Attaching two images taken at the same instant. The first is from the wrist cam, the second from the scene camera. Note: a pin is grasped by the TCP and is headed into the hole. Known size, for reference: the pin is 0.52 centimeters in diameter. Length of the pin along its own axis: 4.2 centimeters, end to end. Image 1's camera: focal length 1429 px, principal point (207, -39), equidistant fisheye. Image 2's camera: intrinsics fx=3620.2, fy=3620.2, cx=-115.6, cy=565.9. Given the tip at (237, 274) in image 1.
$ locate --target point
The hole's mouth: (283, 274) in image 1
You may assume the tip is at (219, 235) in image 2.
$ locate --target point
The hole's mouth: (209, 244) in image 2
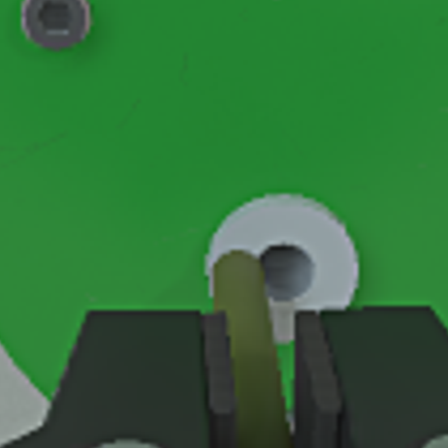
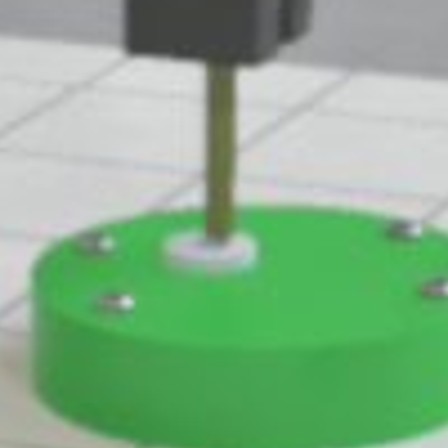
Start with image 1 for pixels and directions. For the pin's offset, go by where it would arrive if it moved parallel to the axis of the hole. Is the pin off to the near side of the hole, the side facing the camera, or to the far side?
near

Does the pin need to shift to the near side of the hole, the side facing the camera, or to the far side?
far

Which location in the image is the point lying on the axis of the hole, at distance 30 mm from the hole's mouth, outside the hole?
(313, 422)

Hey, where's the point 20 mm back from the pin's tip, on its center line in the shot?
(249, 366)

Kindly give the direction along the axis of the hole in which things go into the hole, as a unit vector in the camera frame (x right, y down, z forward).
[-0.03, -0.19, 0.98]

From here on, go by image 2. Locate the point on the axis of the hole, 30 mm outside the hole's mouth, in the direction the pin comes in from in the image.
(210, 64)

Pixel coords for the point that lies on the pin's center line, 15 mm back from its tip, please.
(220, 146)

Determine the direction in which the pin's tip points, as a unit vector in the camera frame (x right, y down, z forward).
[0.03, 0.92, 0.39]

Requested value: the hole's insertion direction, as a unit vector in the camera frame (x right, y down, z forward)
[0.03, 0.92, 0.39]

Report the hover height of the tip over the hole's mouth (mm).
0 mm

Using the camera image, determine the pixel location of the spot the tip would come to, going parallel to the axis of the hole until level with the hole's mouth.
(219, 236)

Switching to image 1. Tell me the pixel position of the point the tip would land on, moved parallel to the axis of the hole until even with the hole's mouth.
(237, 273)
